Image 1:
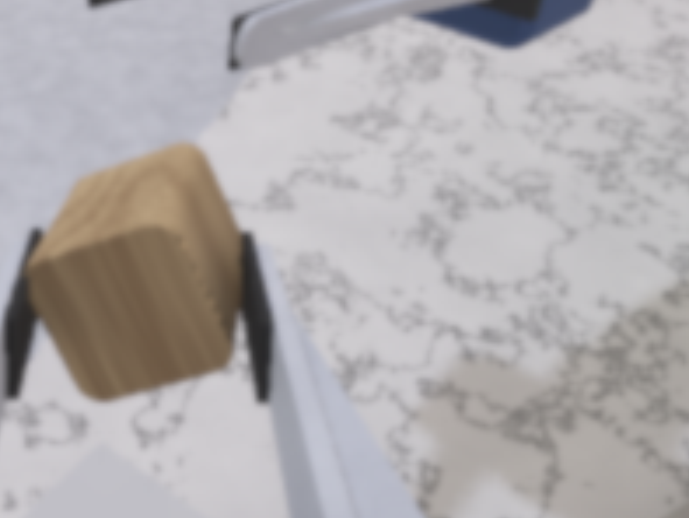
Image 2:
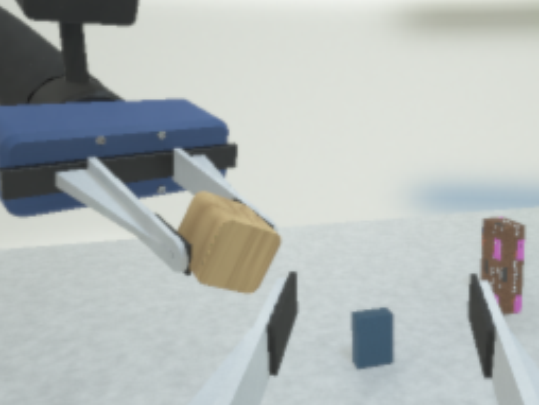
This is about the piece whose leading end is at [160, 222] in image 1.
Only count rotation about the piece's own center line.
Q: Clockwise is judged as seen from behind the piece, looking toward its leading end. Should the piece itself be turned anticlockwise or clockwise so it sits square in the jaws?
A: Clockwise
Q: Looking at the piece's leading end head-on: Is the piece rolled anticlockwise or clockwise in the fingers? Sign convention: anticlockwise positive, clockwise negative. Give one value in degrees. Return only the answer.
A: -25.4
